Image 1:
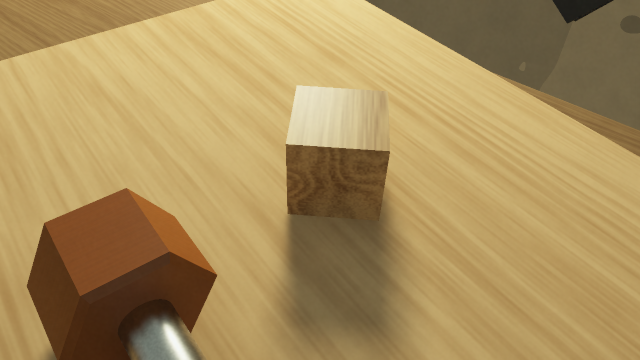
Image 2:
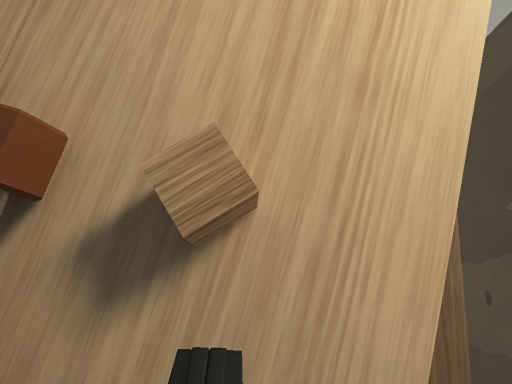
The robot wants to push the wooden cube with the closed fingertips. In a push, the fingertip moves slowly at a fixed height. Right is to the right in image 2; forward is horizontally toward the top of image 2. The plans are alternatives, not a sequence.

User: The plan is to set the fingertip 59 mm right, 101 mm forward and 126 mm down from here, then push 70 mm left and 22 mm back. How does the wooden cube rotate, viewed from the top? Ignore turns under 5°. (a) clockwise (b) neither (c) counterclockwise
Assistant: a

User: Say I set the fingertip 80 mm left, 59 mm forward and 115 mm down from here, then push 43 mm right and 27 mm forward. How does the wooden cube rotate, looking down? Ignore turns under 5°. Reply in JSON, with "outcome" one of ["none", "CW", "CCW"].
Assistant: {"outcome": "CW"}

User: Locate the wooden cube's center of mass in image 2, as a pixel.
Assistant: (203, 188)

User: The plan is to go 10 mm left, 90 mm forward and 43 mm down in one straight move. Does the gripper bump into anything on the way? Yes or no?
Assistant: No

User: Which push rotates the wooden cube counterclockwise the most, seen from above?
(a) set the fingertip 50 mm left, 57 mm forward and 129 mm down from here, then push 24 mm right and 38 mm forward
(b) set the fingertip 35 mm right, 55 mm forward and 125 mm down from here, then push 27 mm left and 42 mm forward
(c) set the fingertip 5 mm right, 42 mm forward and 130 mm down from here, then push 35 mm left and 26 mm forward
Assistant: (b)

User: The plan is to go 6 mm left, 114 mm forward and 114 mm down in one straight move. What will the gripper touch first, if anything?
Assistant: The wooden cube
